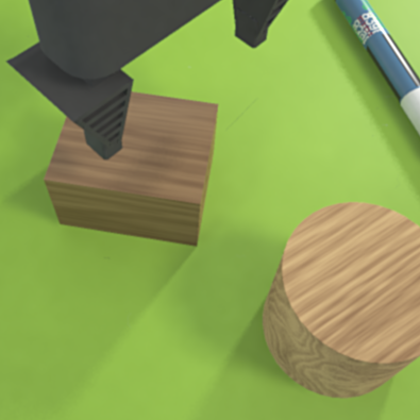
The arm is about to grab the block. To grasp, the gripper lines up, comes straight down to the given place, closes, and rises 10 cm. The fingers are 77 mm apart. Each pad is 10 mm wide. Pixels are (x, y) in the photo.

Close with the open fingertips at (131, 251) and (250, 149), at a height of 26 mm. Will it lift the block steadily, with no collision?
No.
